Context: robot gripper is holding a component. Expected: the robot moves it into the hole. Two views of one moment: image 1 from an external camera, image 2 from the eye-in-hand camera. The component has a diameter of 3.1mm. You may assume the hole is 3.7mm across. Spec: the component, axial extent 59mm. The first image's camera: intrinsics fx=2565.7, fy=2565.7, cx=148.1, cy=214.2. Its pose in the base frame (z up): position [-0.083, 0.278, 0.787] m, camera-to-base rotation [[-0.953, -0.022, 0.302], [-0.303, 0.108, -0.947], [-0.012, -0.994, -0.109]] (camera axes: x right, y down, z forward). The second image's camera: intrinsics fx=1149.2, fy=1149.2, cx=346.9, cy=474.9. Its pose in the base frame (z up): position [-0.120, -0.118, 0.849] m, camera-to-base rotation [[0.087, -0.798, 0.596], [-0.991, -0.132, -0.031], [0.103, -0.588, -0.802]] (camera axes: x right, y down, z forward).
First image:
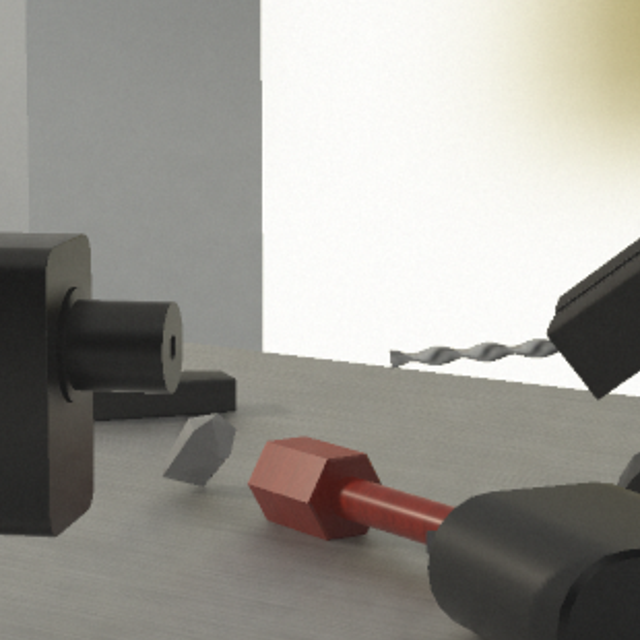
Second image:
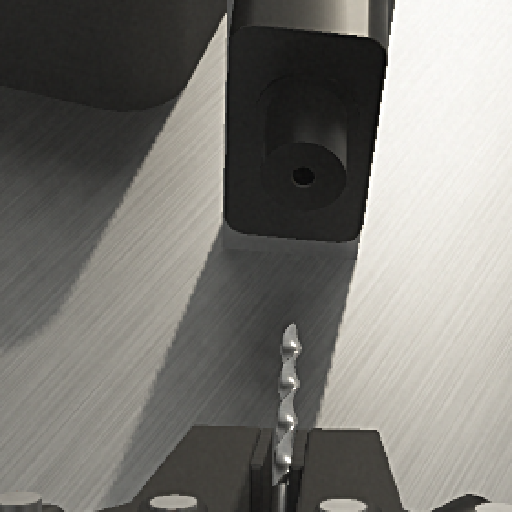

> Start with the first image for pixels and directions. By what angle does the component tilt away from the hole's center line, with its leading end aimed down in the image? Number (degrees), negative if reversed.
6

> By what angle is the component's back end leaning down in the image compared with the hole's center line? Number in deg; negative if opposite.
-6

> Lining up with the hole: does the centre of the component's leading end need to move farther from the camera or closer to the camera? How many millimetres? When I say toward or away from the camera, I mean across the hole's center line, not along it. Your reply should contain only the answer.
Farther, 0.1 mm

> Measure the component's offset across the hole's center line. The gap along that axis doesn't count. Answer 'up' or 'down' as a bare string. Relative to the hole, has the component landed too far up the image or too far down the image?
down

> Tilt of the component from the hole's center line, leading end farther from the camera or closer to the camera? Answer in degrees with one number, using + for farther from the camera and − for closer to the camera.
1
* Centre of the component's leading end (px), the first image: x=390, y=359
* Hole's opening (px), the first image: x=172, y=347
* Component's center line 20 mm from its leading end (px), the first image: x=518, y=349
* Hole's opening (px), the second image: x=303, y=177
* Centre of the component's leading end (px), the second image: x=292, y=330
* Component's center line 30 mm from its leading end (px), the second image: x=283, y=475
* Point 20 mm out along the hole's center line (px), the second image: x=298, y=258
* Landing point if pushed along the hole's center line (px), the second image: x=301, y=181
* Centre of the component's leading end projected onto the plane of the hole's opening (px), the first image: x=172, y=352

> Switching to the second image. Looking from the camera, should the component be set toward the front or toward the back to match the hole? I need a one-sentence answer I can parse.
It should be set toward the front.

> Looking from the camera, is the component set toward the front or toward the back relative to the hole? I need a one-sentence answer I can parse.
It is set toward the back.

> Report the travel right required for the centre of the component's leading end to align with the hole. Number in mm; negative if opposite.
0.2
